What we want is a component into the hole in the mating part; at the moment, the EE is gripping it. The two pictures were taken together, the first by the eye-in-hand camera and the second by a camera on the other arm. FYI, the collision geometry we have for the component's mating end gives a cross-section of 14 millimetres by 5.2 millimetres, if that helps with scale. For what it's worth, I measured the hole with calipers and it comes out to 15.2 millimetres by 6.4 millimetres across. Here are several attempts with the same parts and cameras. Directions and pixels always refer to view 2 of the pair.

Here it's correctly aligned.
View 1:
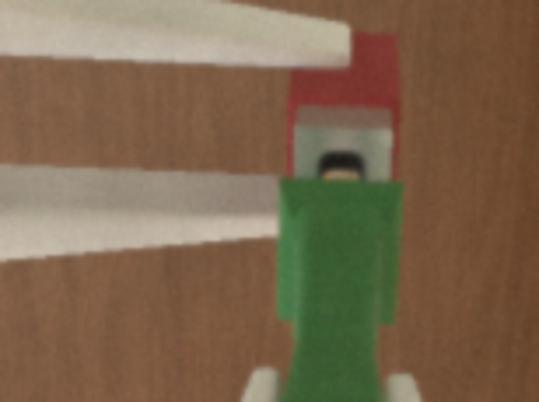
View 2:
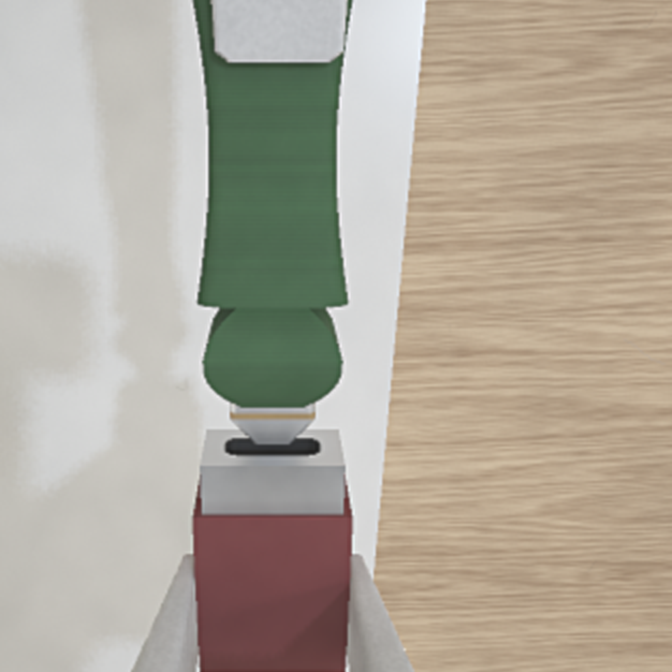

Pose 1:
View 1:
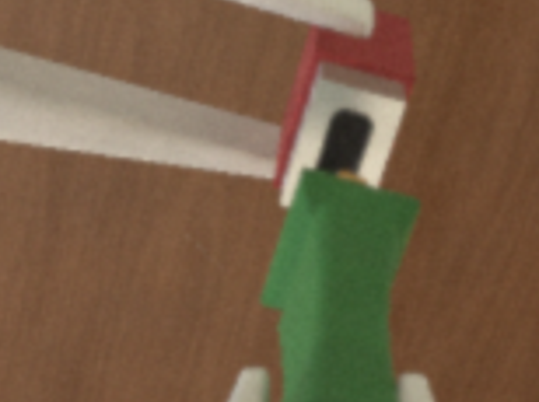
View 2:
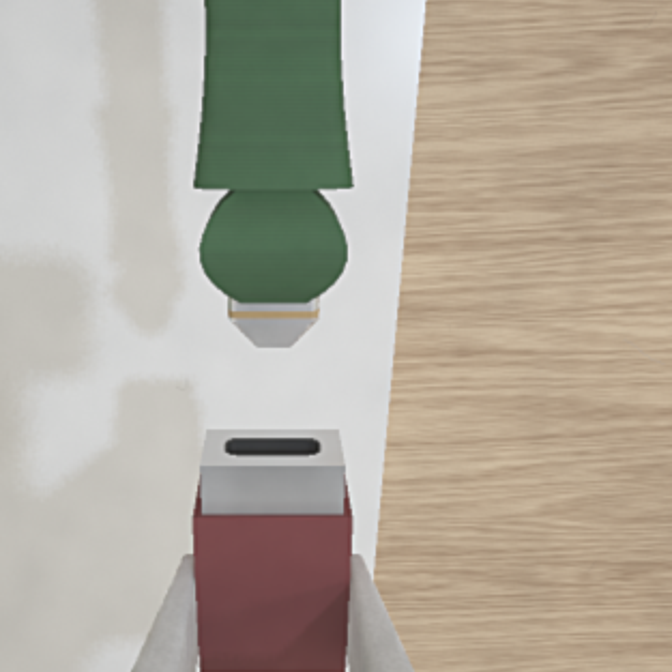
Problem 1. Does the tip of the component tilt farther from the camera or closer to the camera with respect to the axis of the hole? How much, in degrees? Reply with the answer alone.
0°

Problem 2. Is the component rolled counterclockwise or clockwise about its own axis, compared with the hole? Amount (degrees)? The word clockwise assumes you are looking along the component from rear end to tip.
0°

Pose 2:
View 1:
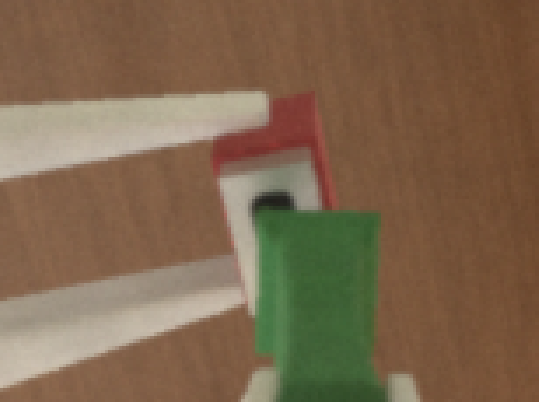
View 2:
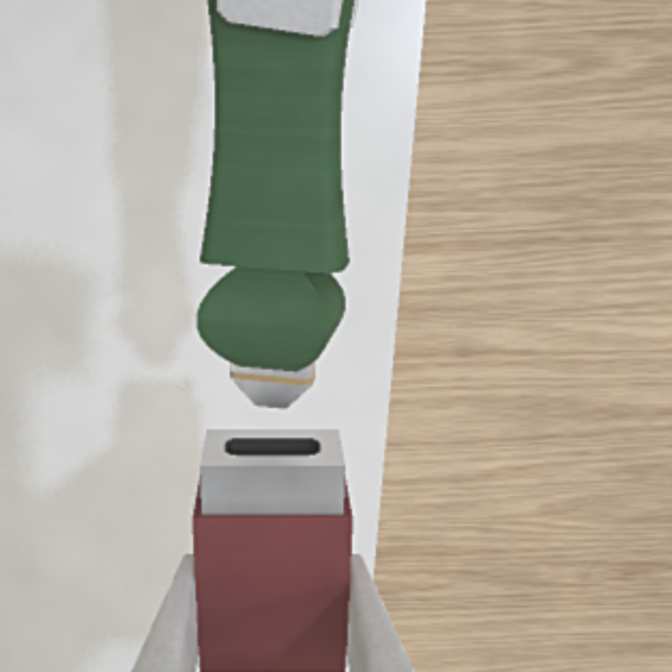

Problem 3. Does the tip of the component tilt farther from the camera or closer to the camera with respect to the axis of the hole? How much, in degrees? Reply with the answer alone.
0°

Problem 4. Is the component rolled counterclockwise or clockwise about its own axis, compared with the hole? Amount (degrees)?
13° clockwise

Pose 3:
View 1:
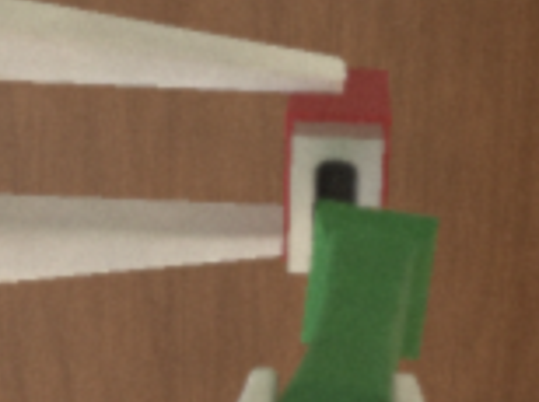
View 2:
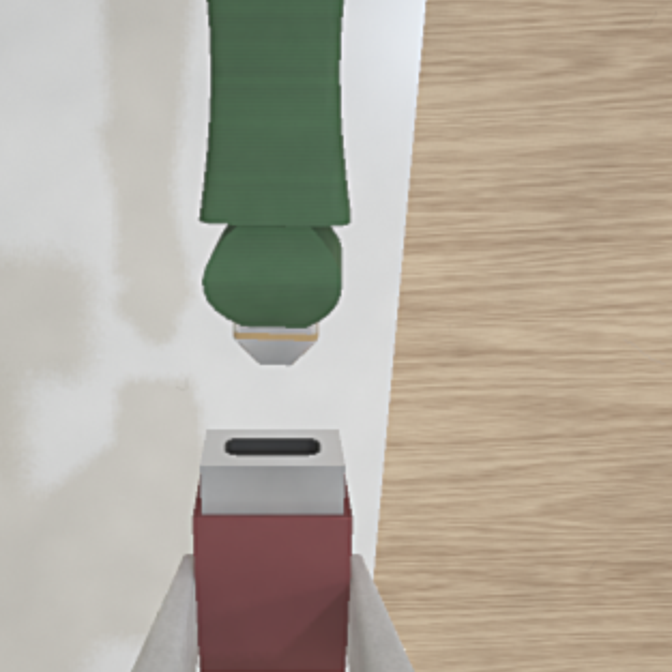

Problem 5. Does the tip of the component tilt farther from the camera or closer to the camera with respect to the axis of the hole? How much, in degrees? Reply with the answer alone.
5° farther

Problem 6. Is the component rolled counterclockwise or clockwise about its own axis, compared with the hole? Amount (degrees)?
4° clockwise
